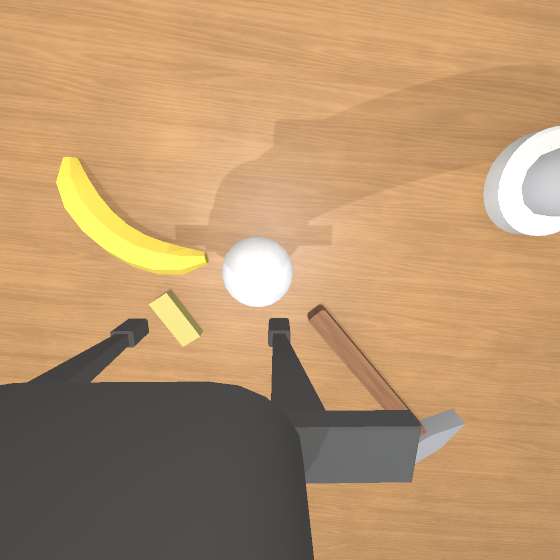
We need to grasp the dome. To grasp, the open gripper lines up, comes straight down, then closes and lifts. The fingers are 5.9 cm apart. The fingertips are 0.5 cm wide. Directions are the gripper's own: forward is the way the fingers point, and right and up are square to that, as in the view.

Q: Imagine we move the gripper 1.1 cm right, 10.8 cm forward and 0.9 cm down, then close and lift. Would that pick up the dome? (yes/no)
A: no
